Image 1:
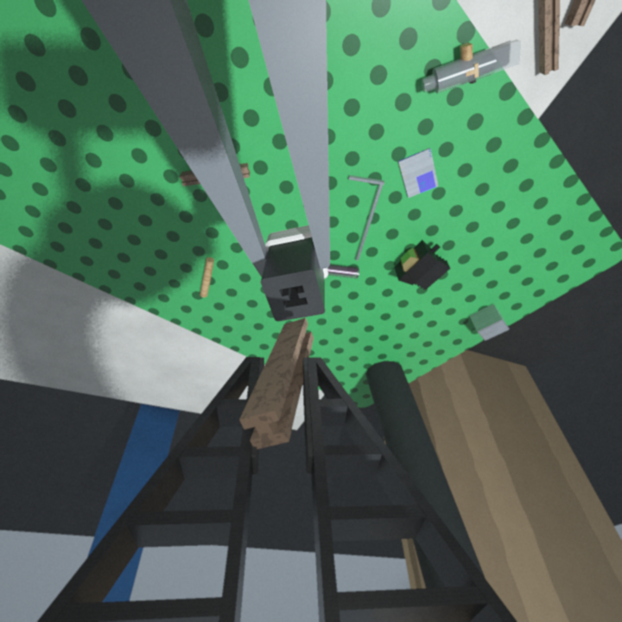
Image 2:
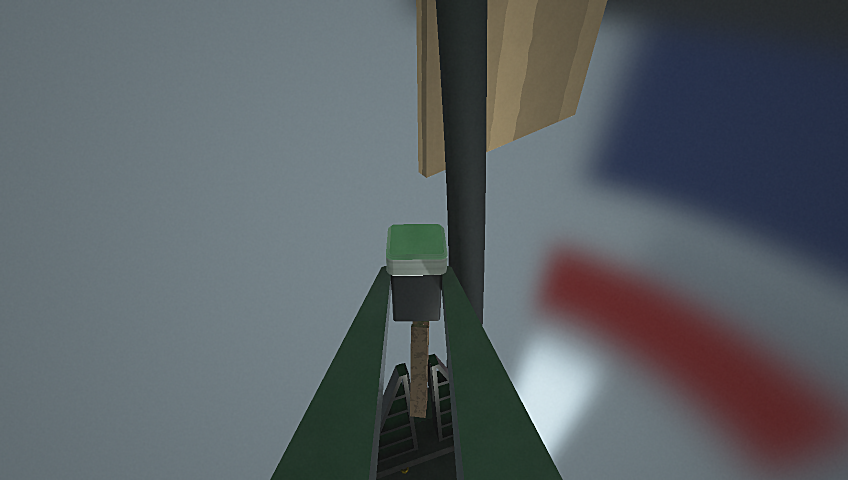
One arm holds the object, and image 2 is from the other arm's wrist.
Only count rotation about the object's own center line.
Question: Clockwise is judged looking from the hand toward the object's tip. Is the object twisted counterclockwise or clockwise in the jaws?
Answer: Counterclockwise
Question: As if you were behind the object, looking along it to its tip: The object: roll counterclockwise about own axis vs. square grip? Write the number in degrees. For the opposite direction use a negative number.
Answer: +23
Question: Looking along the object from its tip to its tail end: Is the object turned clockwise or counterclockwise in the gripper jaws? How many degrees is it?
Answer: 23° clockwise
